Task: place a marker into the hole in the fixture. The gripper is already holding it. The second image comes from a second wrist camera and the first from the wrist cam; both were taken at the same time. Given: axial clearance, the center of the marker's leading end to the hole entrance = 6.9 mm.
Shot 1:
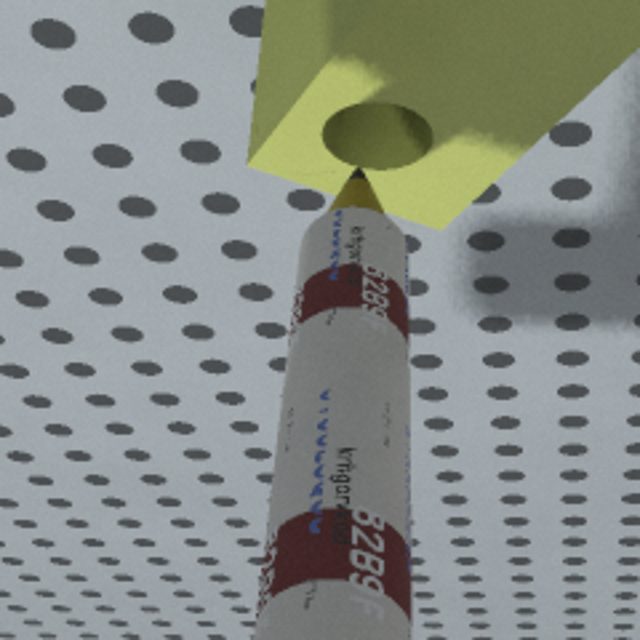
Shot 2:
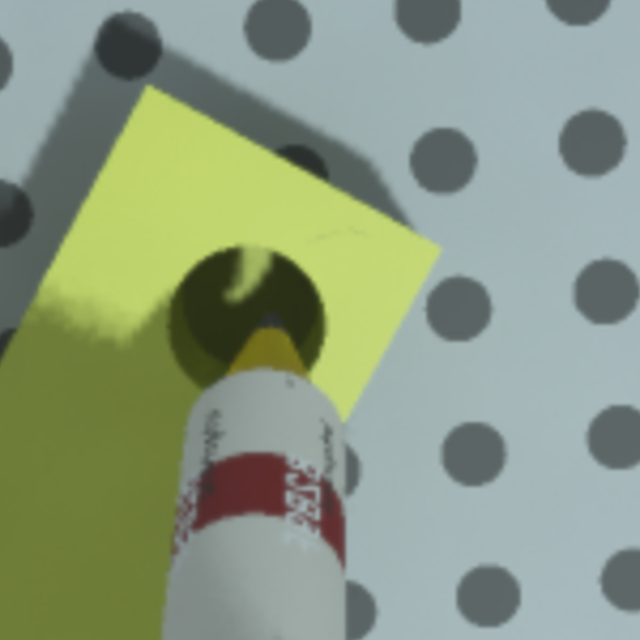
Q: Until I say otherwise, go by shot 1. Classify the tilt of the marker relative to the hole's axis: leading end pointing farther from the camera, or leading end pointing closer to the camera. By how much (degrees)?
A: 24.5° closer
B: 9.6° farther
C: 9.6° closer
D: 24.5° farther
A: D

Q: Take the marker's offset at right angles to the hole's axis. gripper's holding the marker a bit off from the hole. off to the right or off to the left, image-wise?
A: to the left

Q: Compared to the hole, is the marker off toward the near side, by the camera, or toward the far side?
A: Toward the far side, 1.5 mm.

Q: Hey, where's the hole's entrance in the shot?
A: [377, 137]

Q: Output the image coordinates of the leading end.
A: [358, 172]

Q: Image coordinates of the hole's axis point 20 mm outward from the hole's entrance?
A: [373, 229]

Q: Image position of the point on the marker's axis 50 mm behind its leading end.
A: [349, 339]

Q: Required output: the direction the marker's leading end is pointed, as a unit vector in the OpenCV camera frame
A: [0.03, -0.54, 0.84]

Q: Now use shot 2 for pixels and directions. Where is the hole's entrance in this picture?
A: [246, 325]

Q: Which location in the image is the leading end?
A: [271, 319]

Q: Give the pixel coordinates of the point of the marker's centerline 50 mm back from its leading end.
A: [258, 560]

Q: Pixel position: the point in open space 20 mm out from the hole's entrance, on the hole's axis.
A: [244, 340]

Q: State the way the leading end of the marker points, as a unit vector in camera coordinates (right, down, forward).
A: [0.03, -0.54, 0.84]

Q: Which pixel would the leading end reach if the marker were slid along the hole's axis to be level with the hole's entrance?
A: [271, 314]

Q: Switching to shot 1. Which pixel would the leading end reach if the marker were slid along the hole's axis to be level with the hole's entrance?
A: [360, 141]
